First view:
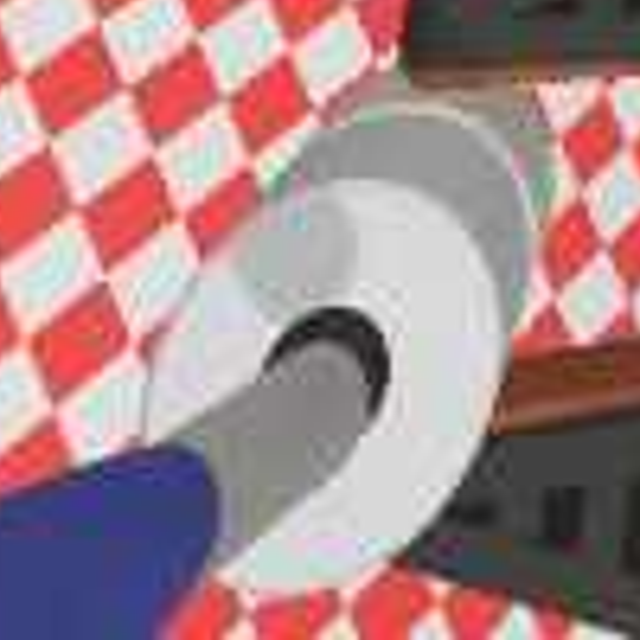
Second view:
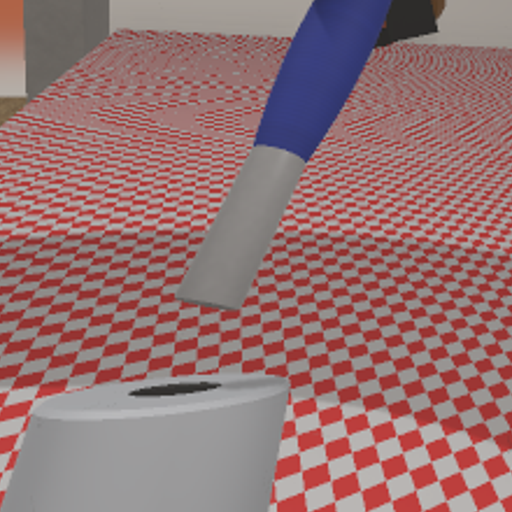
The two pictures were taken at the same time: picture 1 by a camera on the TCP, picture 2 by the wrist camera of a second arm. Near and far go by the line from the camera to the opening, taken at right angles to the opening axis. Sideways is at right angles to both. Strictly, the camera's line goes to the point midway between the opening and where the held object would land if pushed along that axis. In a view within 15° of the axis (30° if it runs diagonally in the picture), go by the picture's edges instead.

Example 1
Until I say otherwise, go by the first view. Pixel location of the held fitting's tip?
(314, 413)
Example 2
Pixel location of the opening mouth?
(322, 383)
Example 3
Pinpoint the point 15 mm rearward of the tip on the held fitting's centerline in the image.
(120, 555)
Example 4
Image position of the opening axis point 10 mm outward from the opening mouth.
(256, 504)
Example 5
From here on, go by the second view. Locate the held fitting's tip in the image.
(207, 304)
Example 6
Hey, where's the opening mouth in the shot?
(177, 388)
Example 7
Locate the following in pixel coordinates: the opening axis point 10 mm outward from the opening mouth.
(210, 253)
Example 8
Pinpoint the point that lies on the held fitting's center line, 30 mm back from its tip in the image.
(346, 19)
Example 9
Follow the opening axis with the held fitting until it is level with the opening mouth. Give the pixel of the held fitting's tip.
(186, 390)
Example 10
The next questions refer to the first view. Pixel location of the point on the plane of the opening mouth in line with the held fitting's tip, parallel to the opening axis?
(348, 348)
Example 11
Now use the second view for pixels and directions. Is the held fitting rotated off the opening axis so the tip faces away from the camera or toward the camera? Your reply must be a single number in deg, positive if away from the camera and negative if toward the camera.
-6
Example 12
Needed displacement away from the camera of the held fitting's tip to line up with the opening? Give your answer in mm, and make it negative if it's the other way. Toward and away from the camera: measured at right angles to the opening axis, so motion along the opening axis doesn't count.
1
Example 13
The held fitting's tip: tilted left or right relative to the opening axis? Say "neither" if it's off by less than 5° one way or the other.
Left
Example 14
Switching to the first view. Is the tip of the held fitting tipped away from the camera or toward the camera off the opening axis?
Away
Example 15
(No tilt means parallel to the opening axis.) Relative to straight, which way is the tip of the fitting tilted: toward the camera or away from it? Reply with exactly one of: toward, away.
away
